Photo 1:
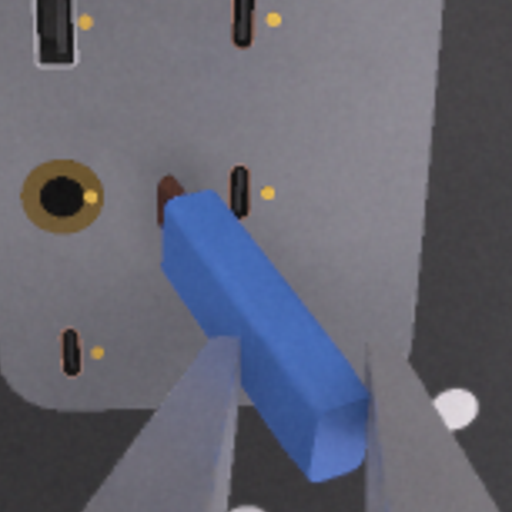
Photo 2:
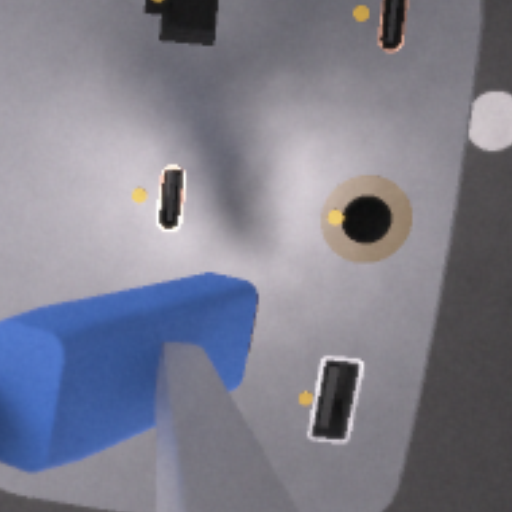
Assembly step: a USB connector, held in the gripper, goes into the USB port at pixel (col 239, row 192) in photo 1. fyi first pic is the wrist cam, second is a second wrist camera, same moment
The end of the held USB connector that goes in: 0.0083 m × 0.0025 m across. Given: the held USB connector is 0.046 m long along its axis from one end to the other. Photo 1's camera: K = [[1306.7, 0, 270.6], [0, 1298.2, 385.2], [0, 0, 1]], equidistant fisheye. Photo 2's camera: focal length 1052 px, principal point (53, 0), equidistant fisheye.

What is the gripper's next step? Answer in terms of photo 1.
Tilt the USB connector's tail end 20 degrees left and 15 degrees to the near side, pivoting on its leading end. Shift the USB connector 10.2 mm right and 9.3 mm to the far side. Then push it straight in.
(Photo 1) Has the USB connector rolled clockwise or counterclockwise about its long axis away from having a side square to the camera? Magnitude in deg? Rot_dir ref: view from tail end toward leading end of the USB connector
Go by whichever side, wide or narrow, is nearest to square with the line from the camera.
clockwise, 30 degrees
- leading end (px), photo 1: (165, 199)
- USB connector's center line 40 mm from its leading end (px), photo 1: (313, 402)
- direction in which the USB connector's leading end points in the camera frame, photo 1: [-0.46, -0.65, 0.60]
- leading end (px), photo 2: (245, 322)
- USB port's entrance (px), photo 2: (171, 198)
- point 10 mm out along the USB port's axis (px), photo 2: (163, 222)
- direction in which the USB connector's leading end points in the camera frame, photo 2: [0.53, 0.14, 0.83]
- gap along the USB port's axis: 19.0 mm
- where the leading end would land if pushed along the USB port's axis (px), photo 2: (249, 265)
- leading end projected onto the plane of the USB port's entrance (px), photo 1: (161, 144)
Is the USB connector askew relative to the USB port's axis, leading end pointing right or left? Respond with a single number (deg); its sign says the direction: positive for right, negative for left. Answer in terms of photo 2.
23
